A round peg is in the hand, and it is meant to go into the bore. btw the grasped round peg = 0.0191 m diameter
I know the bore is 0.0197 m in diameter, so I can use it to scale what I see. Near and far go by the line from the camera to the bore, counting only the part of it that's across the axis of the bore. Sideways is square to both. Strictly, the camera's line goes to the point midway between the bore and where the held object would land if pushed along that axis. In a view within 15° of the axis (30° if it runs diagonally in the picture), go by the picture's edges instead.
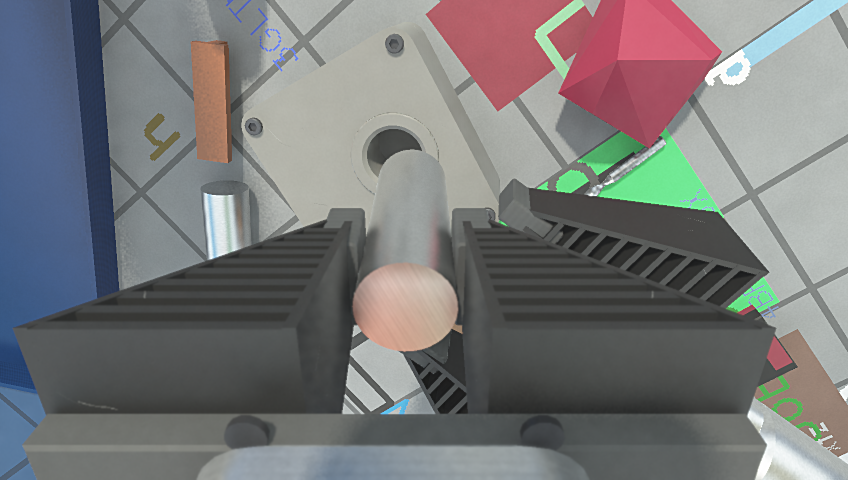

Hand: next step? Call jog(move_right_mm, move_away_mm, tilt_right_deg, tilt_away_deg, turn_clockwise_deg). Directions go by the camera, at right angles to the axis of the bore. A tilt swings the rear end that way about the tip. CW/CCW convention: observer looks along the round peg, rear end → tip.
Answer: jog(-8.3, 7.7, -7, 0, 0)
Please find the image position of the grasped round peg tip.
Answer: (412, 182)
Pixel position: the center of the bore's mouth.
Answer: (394, 158)
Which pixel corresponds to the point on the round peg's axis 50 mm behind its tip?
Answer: (407, 268)
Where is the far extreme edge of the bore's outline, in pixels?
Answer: (382, 182)
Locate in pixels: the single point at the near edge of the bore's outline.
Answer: (406, 133)
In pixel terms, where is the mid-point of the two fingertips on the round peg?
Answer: (408, 246)
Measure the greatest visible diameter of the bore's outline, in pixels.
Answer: 58 px
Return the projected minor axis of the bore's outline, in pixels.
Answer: 54 px
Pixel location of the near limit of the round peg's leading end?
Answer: (427, 153)
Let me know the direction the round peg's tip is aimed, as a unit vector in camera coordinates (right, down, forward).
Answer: [0.00, -0.44, 0.90]
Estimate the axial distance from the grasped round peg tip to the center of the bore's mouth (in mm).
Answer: 36 mm
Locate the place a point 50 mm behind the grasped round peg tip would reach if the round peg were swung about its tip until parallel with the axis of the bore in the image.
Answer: (380, 256)
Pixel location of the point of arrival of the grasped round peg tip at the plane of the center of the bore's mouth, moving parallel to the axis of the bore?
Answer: (425, 150)
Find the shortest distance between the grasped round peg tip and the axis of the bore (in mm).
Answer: 11 mm
